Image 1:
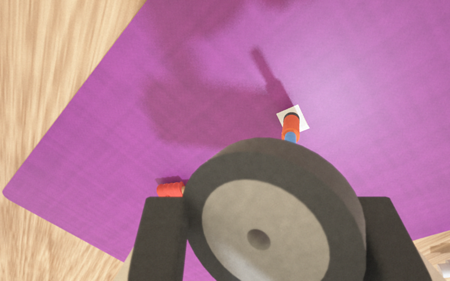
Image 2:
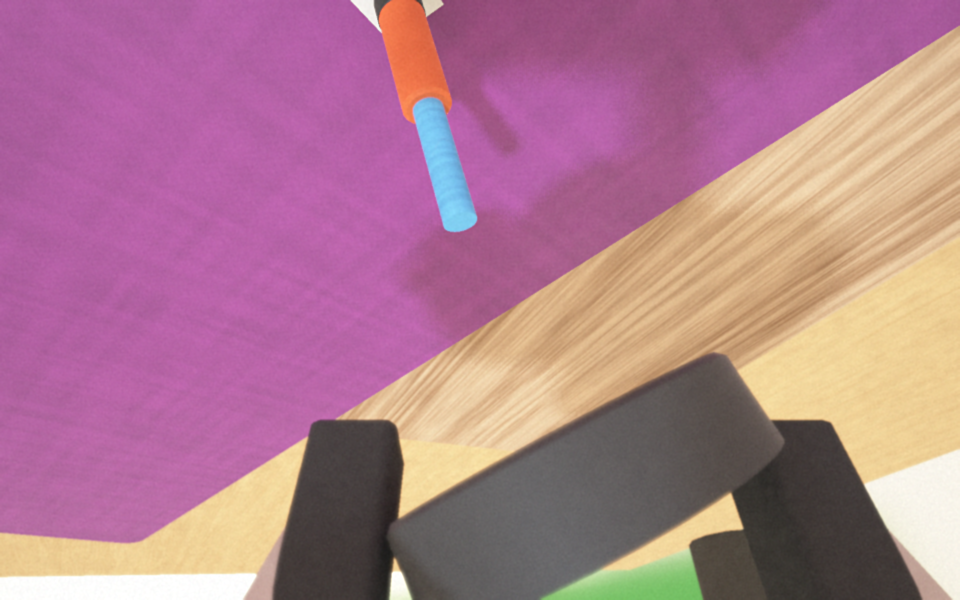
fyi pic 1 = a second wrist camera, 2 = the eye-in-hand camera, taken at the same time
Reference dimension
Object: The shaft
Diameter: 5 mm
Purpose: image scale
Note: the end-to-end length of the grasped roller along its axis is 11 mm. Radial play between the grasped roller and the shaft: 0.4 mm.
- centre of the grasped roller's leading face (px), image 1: (271,214)
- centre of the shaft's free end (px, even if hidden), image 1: (289,158)
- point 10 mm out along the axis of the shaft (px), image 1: (288,170)
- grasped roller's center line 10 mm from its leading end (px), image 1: (259,238)
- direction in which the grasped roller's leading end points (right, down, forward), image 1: [0.45, -0.31, 0.84]
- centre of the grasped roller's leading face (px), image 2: (553,440)
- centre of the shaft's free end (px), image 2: (460,222)
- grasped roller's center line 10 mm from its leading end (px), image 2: (596,521)
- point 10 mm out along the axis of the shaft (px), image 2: (477,282)
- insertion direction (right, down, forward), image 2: [-0.25, -0.89, 0.39]
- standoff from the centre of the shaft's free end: 33 mm
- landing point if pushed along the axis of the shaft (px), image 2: (483,213)
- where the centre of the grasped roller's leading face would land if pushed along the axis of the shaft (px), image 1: (279,159)
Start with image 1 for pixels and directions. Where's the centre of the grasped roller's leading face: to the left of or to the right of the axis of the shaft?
left
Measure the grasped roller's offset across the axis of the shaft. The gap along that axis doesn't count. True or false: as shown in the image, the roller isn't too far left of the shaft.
False
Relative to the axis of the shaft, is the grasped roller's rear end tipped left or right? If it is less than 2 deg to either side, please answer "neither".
left
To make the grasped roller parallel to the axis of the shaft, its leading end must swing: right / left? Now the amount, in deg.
12 deg left
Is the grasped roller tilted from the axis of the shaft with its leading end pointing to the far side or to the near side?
far side
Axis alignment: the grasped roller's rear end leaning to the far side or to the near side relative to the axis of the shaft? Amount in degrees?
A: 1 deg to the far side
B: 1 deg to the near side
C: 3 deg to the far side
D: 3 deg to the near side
D
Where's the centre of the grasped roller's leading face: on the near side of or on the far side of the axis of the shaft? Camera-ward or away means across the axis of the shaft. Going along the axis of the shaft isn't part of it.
far side
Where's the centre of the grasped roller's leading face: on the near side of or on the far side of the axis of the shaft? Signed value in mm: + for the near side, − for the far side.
-1
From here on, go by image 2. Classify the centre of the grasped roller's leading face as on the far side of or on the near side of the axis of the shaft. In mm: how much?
0 mm
